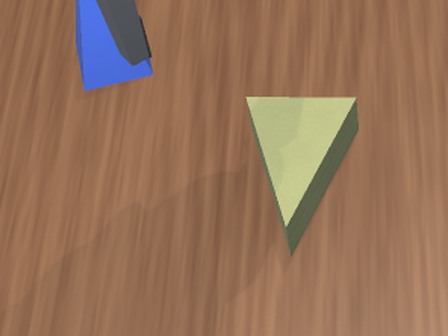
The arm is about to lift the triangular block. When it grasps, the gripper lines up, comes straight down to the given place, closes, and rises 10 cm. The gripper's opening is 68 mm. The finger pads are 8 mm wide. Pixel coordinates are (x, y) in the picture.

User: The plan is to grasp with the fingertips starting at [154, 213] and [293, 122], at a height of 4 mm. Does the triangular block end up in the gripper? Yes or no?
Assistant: No
